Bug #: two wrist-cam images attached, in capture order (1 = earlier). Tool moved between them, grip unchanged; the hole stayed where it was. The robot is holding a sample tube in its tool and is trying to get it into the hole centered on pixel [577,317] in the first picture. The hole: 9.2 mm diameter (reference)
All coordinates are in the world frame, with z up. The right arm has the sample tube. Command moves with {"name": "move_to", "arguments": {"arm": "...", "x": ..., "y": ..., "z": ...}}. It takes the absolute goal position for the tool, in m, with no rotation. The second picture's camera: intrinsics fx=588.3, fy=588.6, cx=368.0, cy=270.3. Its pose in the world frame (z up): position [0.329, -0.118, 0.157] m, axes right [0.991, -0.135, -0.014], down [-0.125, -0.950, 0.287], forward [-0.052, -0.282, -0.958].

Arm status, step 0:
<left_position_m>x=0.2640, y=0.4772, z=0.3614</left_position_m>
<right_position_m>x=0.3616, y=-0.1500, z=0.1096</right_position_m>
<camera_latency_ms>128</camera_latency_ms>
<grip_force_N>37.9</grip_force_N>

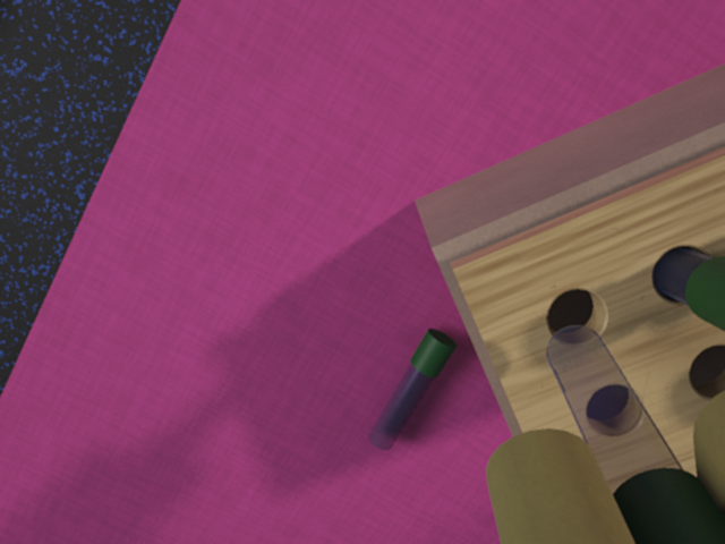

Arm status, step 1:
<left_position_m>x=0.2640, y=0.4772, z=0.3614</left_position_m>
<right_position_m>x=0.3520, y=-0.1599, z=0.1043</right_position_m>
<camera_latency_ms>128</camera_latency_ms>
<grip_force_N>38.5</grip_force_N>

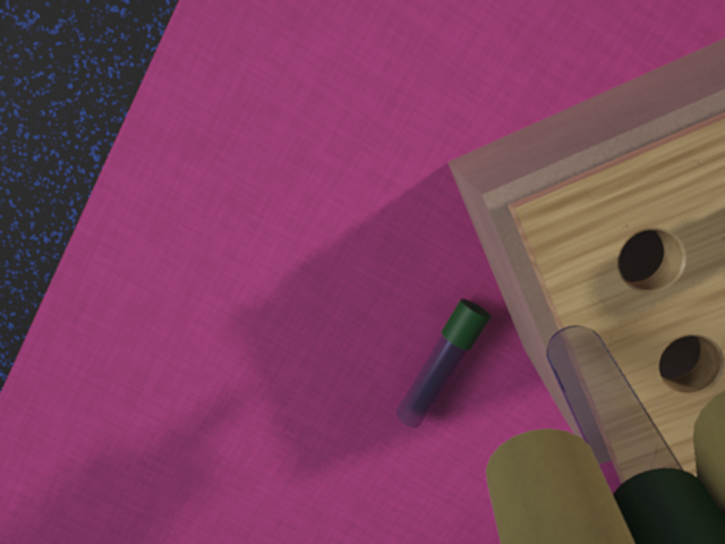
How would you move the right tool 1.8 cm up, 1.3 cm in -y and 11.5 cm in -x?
{"name": "move_to", "arguments": {"arm": "right", "x": 0.2370, "y": -0.1729, "z": 0.1223}}
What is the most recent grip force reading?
38.5 N
